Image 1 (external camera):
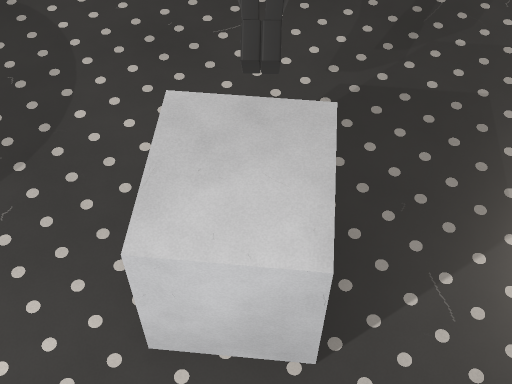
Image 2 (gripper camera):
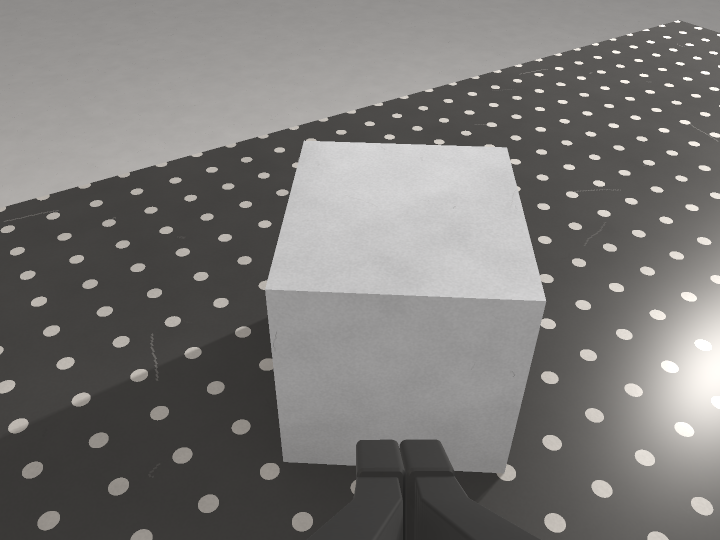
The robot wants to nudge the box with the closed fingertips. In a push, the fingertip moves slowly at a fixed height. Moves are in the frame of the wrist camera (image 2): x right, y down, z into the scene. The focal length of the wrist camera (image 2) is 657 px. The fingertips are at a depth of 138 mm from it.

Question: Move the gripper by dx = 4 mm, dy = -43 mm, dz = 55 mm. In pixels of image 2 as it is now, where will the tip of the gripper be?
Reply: (400, 286)

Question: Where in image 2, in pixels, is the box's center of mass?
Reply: (399, 298)

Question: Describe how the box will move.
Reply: It slides along with almost no turn.

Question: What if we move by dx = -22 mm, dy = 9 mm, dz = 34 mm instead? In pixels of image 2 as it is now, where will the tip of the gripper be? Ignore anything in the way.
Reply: (305, 485)

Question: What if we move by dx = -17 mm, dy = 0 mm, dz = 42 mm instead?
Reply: (328, 444)
